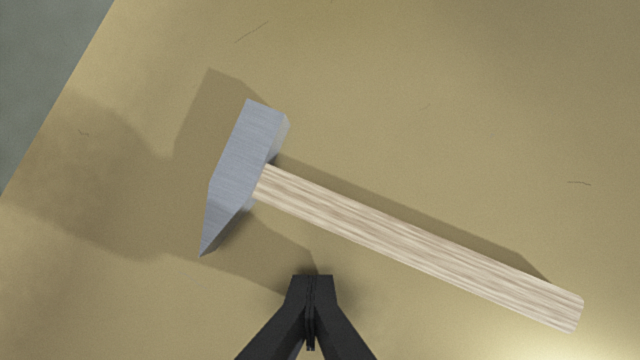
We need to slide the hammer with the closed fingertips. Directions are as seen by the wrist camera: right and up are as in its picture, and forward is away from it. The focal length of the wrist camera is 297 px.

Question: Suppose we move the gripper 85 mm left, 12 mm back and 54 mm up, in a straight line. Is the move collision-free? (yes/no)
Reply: no
